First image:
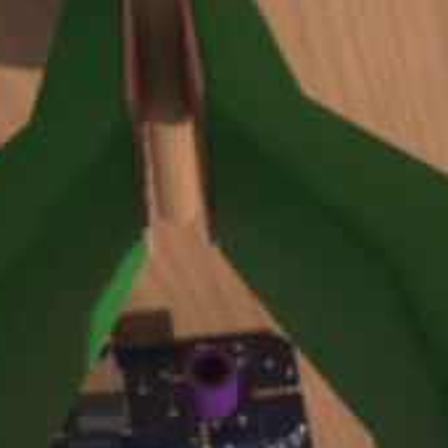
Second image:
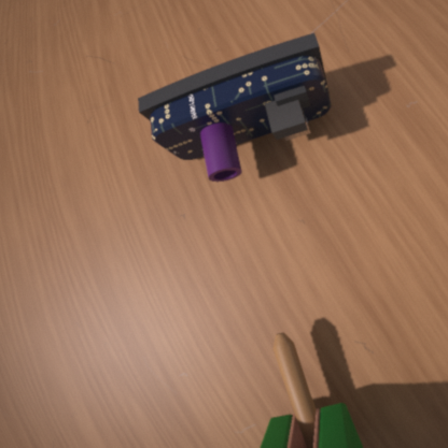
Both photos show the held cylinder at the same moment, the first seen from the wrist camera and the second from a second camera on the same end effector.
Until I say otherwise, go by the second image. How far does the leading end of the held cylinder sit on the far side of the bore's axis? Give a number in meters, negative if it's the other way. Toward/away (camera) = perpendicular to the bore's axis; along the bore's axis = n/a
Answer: 0.0024
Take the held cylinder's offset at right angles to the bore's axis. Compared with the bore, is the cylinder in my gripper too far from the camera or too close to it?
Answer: It's too far from the camera.
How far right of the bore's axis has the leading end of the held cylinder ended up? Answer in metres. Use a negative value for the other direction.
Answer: 0.0034
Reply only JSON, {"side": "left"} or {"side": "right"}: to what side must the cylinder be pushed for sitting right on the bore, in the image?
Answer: {"side": "left"}
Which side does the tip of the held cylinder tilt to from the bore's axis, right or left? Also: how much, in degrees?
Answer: 0°
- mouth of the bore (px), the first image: (210, 368)
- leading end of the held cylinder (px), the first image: (178, 220)
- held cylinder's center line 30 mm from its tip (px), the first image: (162, 68)
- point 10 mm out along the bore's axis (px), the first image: (208, 343)
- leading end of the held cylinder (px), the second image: (279, 333)
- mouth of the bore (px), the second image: (225, 175)
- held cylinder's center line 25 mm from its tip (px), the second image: (310, 424)
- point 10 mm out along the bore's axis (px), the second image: (233, 211)
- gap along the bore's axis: 0.0417 m
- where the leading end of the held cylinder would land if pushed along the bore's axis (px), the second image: (238, 175)
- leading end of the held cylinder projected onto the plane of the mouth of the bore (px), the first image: (193, 354)
